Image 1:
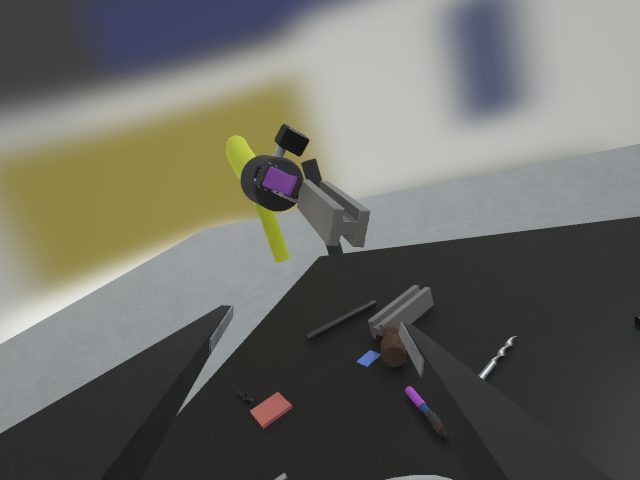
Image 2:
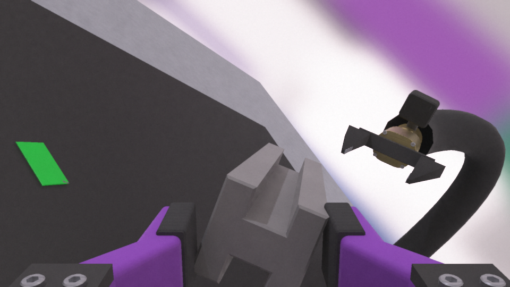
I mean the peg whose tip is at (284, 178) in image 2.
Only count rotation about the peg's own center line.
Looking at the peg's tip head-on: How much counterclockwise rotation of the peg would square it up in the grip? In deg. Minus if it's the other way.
-21

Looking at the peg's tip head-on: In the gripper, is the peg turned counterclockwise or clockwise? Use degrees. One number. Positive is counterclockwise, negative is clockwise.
21

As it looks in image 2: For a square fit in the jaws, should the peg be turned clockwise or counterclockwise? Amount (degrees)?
21° counterclockwise
